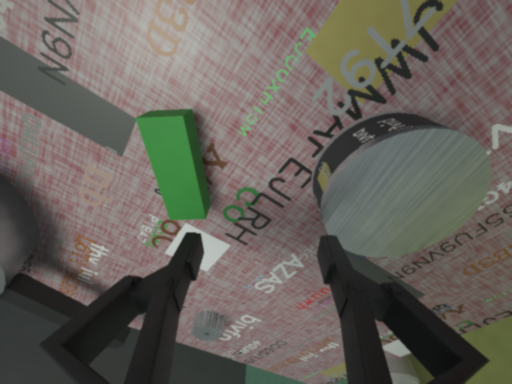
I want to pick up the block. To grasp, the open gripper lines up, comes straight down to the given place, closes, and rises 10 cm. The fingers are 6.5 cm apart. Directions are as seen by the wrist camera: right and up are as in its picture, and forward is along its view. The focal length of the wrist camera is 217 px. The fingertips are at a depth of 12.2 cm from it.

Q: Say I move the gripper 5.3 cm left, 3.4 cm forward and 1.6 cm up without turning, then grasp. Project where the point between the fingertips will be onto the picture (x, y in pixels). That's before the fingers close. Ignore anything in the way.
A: (186, 210)

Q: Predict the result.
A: It's held firmly, and lifts cleanly.

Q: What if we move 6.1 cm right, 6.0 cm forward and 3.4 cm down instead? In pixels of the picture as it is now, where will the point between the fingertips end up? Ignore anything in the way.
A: (331, 266)
